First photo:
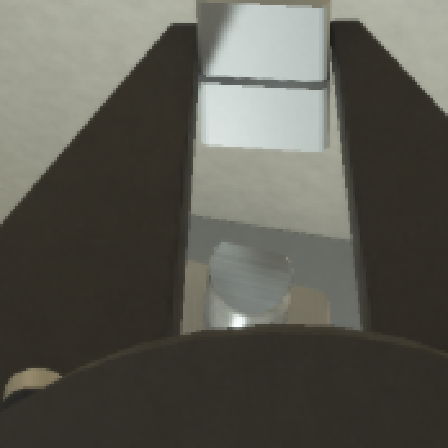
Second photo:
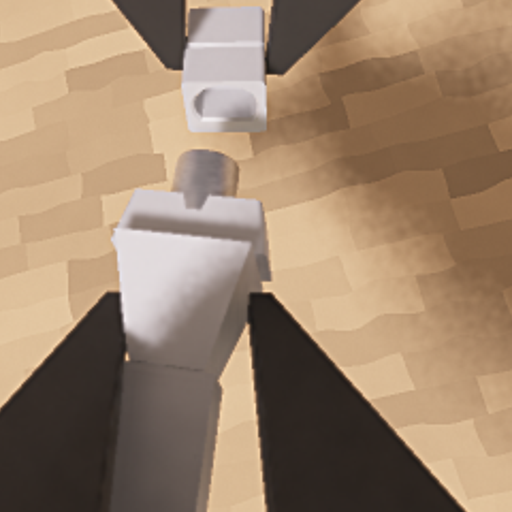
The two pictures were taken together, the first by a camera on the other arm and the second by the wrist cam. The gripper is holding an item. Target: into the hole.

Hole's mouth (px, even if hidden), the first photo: x=268, y=101
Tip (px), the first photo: x=250, y=270
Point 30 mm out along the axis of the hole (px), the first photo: x=271, y=267
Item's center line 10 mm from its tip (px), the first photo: x=244, y=317
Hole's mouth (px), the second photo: x=225, y=107
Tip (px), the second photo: x=208, y=163
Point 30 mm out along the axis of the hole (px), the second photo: x=220, y=233
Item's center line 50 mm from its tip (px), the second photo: x=156, y=468
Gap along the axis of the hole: 20.6 mm
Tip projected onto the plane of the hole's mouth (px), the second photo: x=213, y=80
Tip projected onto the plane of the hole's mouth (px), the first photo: x=248, y=149
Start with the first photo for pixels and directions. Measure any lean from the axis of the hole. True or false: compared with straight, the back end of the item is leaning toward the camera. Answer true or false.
false
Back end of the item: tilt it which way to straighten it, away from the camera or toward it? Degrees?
Toward the camera, 7.2°
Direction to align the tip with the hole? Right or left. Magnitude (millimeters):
Right, 3.1 mm
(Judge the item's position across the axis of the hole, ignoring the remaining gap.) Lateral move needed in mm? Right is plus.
3.1 mm
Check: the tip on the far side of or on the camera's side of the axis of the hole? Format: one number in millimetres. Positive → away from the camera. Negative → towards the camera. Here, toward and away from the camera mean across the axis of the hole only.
-9.0
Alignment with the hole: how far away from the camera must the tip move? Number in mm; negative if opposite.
+9.0
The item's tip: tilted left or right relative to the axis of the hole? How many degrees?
Right, 6.2°
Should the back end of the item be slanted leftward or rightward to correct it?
It should be slanted rightward.
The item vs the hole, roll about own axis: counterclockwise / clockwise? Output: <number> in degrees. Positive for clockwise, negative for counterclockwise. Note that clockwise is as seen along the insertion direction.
-3.1
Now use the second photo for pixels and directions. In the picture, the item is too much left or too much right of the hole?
Too much left
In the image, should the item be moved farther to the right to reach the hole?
Yes
